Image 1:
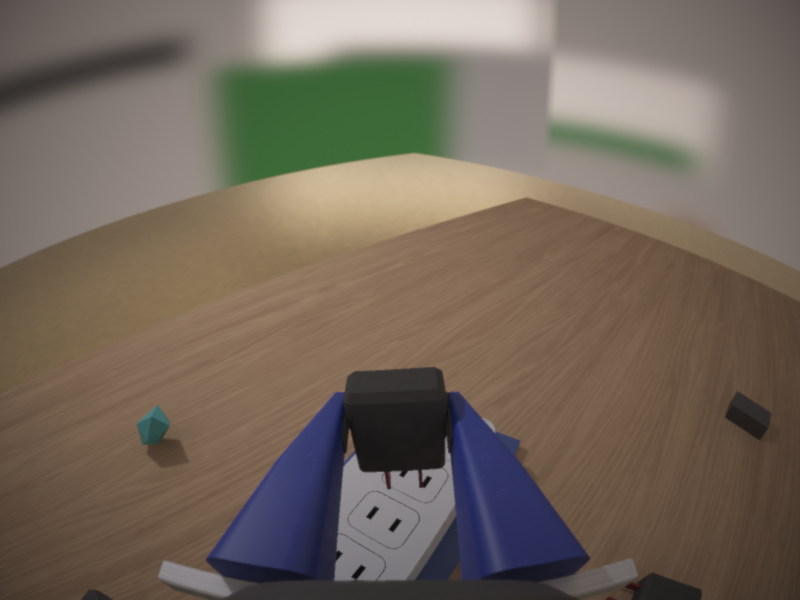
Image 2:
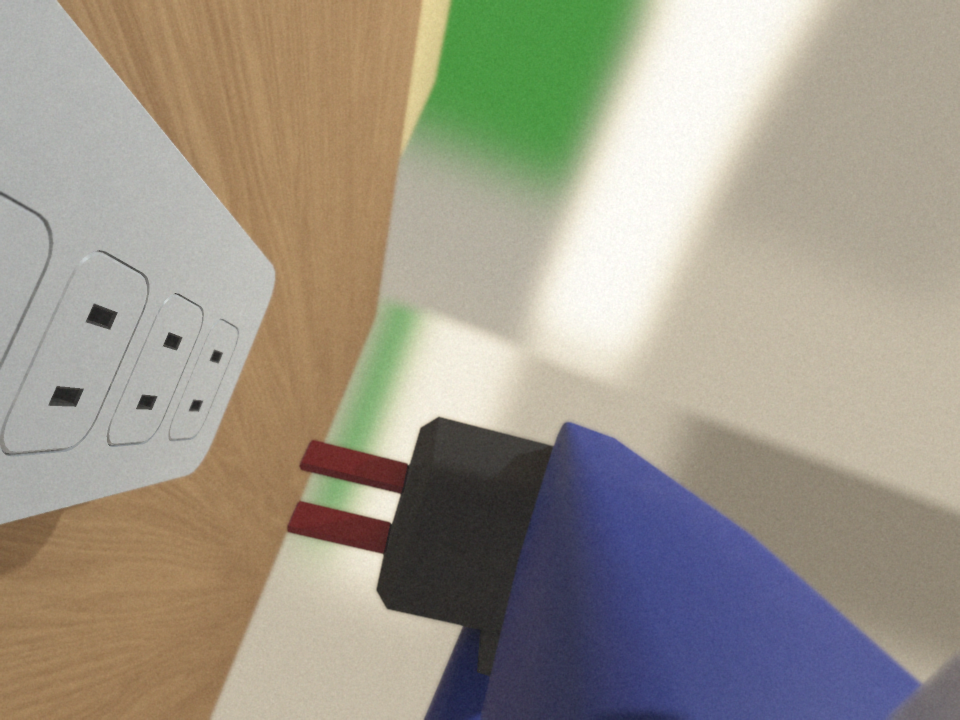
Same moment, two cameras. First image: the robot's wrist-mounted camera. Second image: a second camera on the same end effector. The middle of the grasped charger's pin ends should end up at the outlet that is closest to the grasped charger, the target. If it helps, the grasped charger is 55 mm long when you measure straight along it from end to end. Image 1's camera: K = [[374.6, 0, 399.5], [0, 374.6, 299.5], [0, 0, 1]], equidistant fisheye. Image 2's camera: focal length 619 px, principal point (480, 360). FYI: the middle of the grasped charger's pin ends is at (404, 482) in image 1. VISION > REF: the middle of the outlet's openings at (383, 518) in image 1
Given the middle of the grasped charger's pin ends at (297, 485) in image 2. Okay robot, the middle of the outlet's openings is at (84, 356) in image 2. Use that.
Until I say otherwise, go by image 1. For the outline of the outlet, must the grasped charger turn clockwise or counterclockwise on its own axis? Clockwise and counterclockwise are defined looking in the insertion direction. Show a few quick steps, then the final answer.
Across its leading end, its midline runs from (387, 483) to (422, 482)
Matched to the outlet, that would run from (390, 476) to (420, 489)
So it's rolled about 32° counterclockwise
=> Clockwise
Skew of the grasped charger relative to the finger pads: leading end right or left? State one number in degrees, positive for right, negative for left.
+4
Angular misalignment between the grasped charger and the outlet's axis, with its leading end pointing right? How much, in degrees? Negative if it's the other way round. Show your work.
Leading end at (404, 482)
50 mm back along its center line: (395, 392)
If it were straight, that would be at (406, 398)
The difference has a component of 11.1 px left
At about 3.22 px/mm, that's 11.1 / 3.22 = 3.4 mm
Its rear end leans asin(3.4 / 50) = 4° that way, so its leading end points right
=> +4
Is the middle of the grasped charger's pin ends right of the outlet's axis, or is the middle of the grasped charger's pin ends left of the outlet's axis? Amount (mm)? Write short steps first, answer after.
Leading end at (404, 482), outlet at (383, 518)
Gap along the axis ≈ 35.5 mm
Pushed straight in, it lands at (404, 520)
Its miss has a component of 20.4 px right
Scale that way ≈ 2.12 px/mm
Offset = 20.4 / 2.12 = 9.6 mm
=> 9.6 mm right
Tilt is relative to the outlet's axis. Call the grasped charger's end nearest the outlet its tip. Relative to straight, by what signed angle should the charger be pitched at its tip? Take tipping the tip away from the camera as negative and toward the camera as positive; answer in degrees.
-3°
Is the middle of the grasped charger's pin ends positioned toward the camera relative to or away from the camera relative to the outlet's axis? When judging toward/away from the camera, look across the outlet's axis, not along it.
Toward
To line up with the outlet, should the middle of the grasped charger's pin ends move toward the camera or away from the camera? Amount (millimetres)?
0.9 mm away
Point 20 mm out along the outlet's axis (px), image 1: (382, 499)
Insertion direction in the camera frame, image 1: [0.00, 0.86, 0.51]
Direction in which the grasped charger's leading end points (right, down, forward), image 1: [0.07, 0.89, 0.46]
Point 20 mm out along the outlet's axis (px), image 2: (215, 401)
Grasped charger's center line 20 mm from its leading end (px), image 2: (419, 514)
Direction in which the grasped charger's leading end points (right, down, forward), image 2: [-0.96, -0.26, -0.11]
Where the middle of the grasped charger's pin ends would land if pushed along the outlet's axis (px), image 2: (76, 410)
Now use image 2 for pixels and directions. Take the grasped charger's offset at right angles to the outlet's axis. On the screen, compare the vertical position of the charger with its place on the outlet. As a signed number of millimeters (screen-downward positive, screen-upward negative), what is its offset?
+7.9 mm
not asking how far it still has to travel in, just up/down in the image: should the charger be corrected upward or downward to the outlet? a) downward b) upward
b
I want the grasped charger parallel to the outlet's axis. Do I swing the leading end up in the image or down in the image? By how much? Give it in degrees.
5° up
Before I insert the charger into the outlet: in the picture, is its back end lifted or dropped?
Lifted
